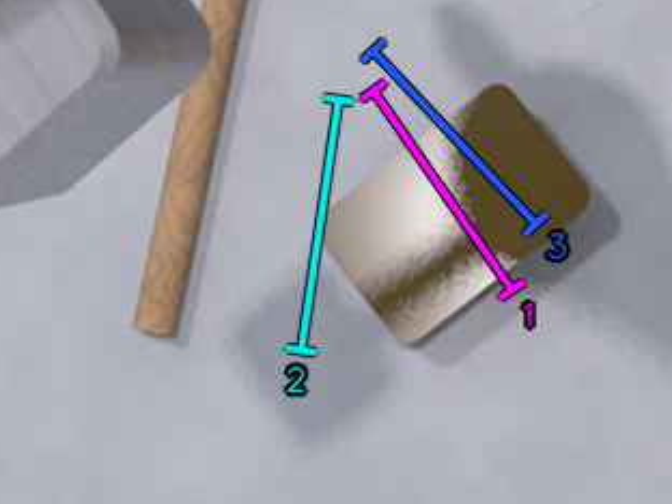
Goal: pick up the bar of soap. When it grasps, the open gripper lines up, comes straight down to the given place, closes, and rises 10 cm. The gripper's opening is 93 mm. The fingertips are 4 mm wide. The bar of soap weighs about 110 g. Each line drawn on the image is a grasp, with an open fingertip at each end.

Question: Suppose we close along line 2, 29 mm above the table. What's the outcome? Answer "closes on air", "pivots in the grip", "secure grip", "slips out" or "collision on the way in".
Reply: closes on air
